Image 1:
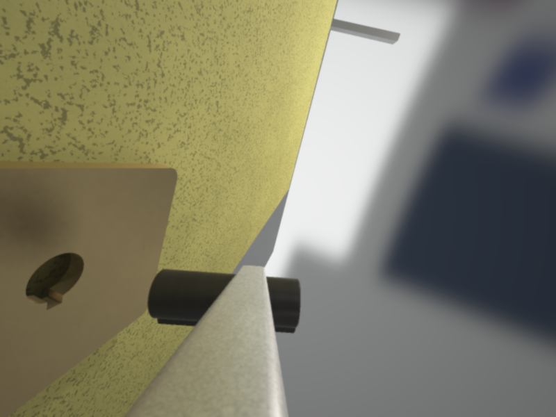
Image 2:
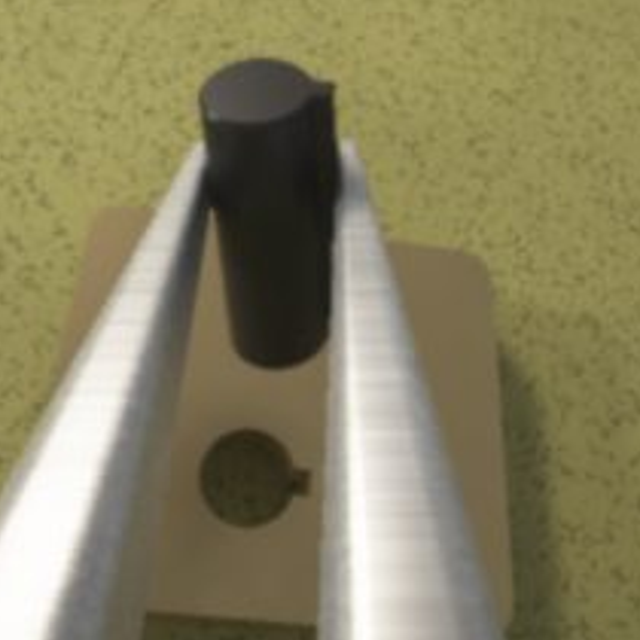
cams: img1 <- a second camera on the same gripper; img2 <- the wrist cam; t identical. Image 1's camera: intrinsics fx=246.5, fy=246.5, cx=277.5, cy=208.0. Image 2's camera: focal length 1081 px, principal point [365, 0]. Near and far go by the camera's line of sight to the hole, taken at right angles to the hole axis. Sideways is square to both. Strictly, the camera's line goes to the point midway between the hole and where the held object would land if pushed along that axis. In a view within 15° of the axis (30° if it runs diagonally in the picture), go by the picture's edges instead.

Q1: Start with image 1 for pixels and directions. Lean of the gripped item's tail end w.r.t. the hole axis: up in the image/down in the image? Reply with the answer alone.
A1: up
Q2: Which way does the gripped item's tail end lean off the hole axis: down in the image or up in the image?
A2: up
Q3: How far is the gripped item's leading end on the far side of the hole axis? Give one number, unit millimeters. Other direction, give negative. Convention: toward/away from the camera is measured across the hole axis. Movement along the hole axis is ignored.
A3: 10.6
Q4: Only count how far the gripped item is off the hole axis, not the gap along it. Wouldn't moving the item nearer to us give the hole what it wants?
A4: Yes
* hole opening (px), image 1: [57, 277]
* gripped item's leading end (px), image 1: [158, 292]
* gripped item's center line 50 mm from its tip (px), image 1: [291, 302]
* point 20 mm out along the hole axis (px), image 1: [105, 301]
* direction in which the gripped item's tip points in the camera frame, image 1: [-1.00, -0.08, -0.02]
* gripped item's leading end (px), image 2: [279, 331]
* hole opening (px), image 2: [247, 476]
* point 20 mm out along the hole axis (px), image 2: [262, 432]
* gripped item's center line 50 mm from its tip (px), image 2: [257, 101]
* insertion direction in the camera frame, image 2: [-0.20, 0.69, 0.70]
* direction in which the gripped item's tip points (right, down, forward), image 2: [0.02, 0.85, 0.53]
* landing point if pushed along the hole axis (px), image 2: [258, 402]
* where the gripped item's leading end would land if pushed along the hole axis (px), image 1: [96, 263]
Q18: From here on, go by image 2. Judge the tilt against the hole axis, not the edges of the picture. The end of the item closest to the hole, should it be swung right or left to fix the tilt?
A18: It should be swung left.
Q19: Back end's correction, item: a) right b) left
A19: a
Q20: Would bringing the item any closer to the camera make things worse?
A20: No
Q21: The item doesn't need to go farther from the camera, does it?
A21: No, it doesn't.
